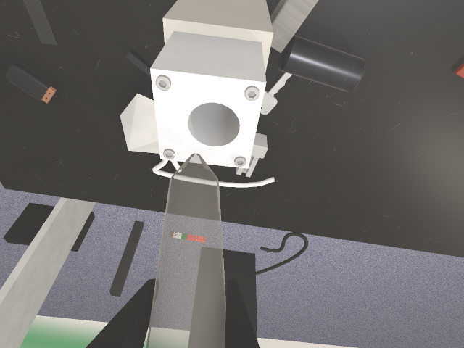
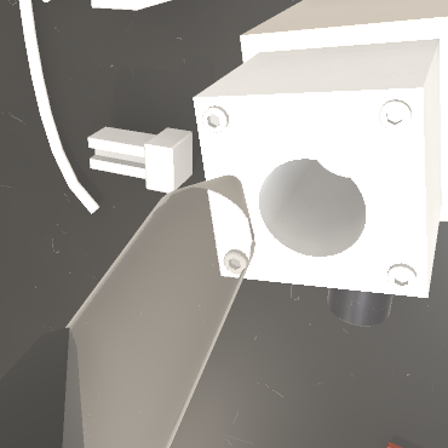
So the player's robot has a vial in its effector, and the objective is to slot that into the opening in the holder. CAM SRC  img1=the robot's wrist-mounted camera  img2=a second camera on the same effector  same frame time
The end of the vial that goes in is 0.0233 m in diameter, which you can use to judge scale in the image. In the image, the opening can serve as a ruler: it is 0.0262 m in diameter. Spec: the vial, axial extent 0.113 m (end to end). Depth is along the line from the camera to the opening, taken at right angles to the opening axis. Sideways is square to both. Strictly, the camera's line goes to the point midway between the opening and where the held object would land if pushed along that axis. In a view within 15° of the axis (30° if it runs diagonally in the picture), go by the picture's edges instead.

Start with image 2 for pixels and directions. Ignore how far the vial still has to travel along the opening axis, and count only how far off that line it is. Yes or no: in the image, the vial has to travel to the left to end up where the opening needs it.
No
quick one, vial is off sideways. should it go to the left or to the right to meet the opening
to the right
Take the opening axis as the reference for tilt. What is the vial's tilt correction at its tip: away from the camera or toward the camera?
The tip needs 3° away from the camera.
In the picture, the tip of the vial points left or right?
left
